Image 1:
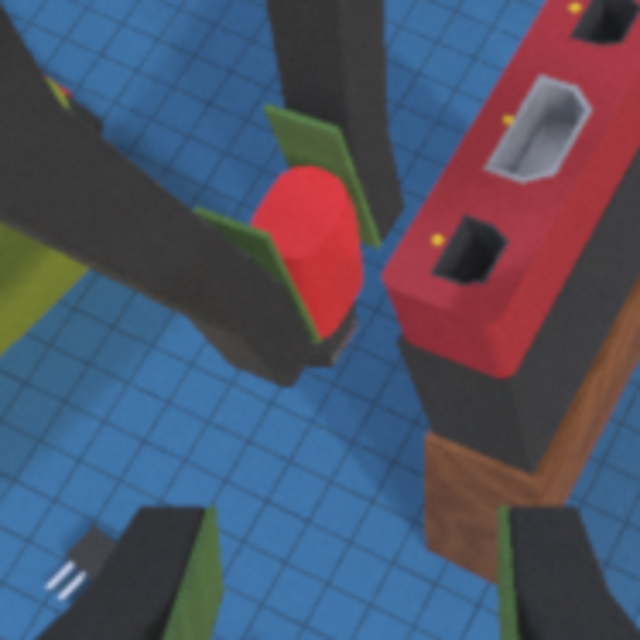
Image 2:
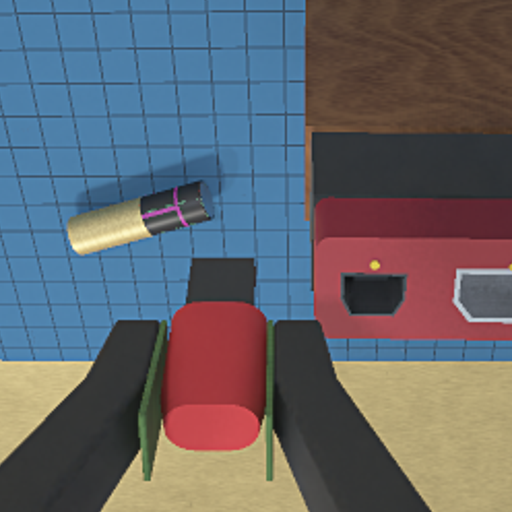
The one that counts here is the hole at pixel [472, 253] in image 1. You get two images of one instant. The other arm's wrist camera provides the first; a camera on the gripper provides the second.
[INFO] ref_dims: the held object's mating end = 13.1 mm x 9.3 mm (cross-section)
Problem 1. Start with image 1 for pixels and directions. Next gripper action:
Tilt the held object's back end 8° to the left and 6° away from the viewer, pivoting on its tip. Shift the held object 31 mm to the right and 14 mm away from the viewer. Then guide it straight in.
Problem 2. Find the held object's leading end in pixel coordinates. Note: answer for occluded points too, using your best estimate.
x=323, y=336
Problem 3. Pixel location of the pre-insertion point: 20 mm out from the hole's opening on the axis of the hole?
x=456, y=193
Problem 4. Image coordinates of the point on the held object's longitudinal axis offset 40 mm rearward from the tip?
x=300, y=222
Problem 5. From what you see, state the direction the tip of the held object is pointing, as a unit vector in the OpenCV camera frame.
[-0.01, 0.36, 0.93]
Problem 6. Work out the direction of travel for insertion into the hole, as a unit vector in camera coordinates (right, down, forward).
[0.15, 0.41, 0.90]
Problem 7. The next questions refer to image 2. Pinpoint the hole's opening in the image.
x=373, y=294
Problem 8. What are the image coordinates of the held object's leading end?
x=224, y=275
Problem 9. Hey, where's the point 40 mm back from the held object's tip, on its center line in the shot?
x=212, y=415
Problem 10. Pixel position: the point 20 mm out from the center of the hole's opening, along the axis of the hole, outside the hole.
x=380, y=341
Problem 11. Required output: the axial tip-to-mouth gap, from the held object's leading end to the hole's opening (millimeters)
13 mm
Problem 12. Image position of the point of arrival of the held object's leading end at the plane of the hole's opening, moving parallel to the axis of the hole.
x=228, y=247
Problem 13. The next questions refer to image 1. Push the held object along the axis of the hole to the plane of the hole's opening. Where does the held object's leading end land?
x=339, y=369
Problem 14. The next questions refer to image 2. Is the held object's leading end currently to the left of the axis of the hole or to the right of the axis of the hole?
left
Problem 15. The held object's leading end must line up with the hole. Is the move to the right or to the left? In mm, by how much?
right, 32 mm
